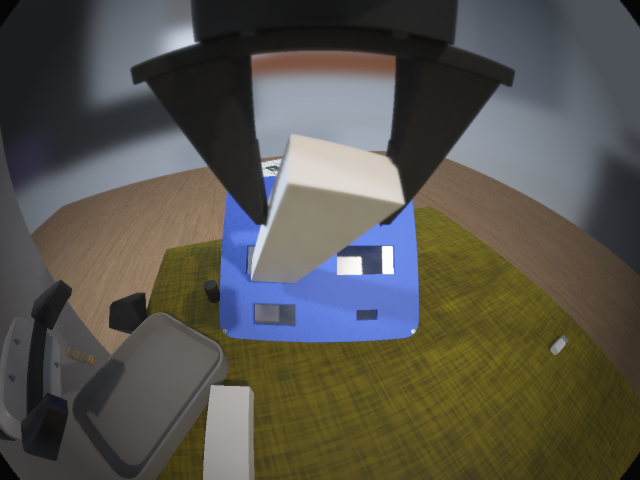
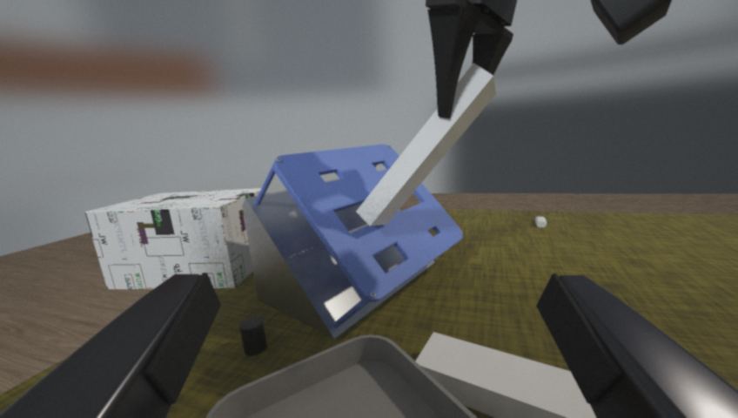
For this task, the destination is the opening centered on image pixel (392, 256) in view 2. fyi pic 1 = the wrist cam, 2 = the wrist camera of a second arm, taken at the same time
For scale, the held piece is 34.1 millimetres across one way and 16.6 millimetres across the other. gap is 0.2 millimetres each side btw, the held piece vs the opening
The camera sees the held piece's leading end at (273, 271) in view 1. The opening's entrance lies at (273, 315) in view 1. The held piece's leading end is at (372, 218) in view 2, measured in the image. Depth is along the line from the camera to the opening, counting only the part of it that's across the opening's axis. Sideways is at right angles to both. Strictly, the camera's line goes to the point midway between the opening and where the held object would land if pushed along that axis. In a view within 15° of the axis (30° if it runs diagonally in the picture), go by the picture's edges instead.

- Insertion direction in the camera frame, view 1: [0.00, 0.19, 0.98]
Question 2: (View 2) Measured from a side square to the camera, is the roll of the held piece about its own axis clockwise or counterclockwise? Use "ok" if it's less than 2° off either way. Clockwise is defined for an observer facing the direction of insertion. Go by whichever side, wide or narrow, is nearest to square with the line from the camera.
Clockwise
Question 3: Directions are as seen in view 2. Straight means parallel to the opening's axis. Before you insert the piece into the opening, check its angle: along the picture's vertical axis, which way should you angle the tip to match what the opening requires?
Up
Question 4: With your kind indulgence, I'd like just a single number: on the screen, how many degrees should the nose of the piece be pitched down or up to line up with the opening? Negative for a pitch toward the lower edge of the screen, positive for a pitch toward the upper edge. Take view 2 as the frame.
+5°
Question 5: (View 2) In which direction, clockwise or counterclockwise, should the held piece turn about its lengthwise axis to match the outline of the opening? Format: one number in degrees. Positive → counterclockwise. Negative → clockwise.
0
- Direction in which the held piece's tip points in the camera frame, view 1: [-0.33, 0.33, 0.88]
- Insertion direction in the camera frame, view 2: [-0.52, 0.60, 0.61]
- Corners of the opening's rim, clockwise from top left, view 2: (373, 255), (397, 241), (409, 257), (386, 273)
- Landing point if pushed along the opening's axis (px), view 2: (367, 223)
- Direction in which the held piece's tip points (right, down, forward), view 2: [-0.60, 0.75, 0.28]
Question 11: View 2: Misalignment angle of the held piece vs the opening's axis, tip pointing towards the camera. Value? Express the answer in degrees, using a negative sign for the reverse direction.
21
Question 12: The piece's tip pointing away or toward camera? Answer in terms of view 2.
toward
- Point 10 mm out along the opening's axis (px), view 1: (271, 316)
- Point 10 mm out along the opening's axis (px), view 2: (399, 250)
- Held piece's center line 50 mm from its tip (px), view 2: (410, 171)
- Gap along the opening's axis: 7.1 mm
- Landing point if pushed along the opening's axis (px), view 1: (274, 272)
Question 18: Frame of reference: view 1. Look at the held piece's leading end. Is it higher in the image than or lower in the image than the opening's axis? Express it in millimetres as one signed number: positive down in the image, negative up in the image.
-34.8
